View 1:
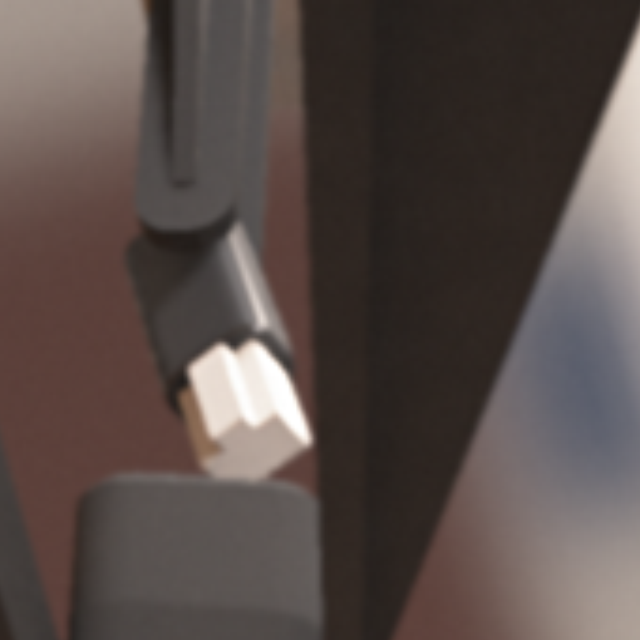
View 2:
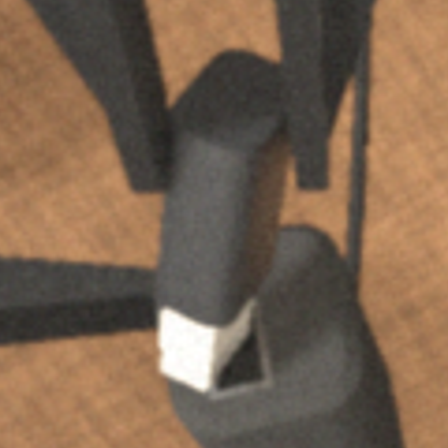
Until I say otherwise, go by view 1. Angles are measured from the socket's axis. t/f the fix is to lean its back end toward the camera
true
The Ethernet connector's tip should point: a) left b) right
a
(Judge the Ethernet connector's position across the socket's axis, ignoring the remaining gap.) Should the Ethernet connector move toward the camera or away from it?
away
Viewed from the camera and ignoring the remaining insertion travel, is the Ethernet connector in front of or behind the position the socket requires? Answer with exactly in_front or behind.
in_front
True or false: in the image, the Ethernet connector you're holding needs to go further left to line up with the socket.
True
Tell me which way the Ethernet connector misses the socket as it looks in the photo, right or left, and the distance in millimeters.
Right, 2.8 millimeters
